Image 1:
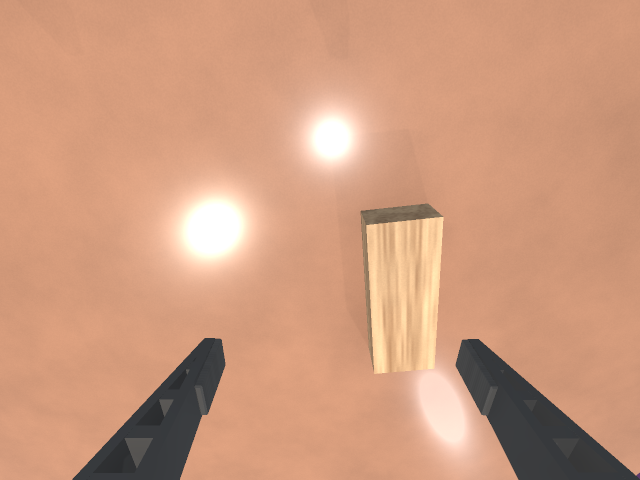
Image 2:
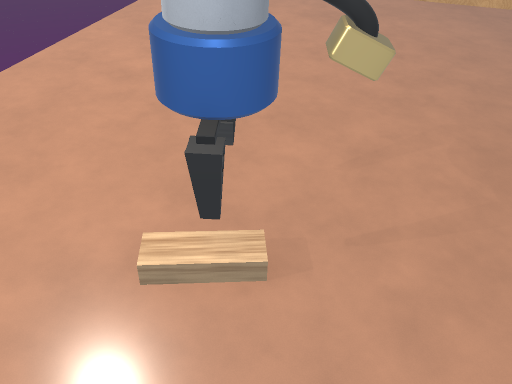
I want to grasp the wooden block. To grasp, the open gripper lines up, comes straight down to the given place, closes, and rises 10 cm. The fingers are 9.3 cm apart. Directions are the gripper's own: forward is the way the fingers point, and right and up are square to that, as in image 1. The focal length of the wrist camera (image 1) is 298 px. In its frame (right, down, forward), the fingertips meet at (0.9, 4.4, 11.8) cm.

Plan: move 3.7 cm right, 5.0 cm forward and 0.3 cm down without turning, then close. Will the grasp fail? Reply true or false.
false

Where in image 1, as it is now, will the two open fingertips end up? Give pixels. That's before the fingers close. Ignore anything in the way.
(317, 288) and (484, 289)

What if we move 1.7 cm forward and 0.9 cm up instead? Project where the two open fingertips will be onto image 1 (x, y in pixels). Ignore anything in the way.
(231, 306) and (445, 307)

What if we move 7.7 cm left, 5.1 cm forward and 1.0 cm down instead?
(114, 297) and (280, 298)

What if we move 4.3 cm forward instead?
(247, 289) and (422, 290)

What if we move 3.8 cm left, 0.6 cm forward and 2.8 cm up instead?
(117, 281) and (366, 283)

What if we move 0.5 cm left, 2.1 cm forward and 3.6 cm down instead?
(235, 374) and (417, 374)

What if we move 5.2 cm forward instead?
(251, 281) and (417, 282)

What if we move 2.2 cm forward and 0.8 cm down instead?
(239, 329) and (434, 330)
